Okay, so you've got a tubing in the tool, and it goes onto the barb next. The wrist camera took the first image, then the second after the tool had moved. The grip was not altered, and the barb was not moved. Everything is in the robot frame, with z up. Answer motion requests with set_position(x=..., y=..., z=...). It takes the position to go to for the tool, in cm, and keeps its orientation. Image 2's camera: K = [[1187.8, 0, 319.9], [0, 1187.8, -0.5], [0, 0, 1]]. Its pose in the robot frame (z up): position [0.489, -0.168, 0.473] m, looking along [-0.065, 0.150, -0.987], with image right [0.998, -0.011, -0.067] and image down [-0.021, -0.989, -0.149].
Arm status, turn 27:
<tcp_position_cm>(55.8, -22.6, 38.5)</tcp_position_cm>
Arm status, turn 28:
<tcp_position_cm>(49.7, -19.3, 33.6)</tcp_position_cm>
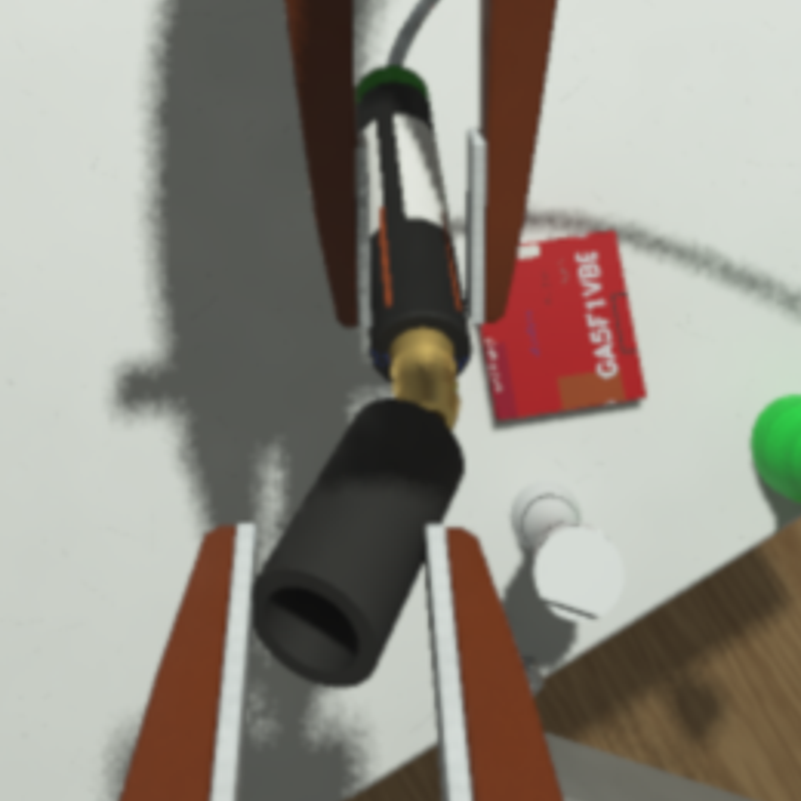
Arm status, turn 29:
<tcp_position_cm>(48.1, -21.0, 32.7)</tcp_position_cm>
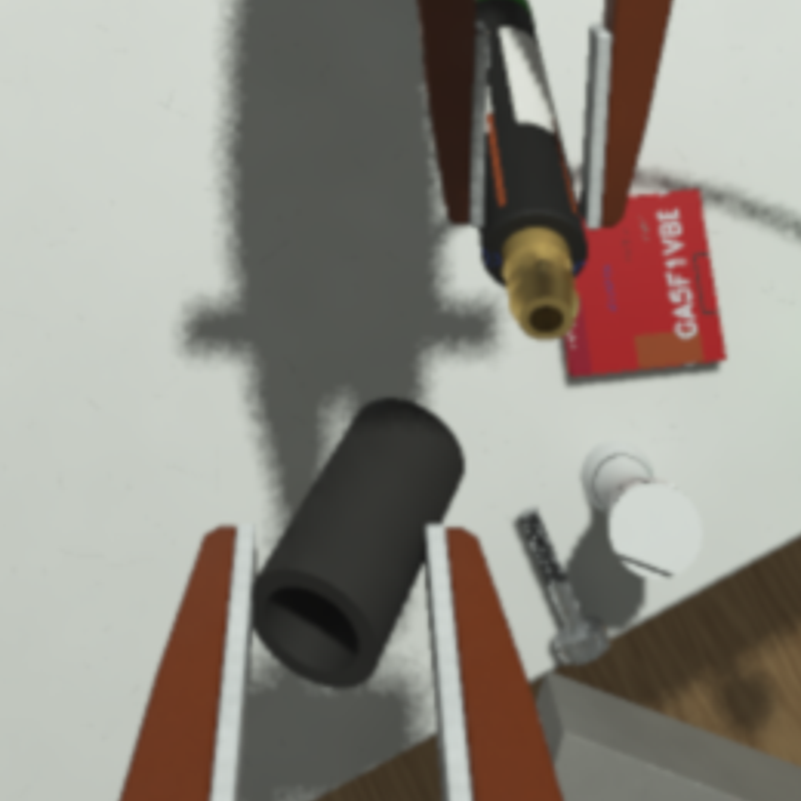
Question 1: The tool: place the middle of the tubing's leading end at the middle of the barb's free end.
set_position(x=50.2, y=-19.7, z=30.1)

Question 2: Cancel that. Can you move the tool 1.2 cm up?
set_position(x=48.1, y=-21.0, z=33.9)

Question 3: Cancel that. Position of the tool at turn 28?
(49.7, -19.3, 33.6)
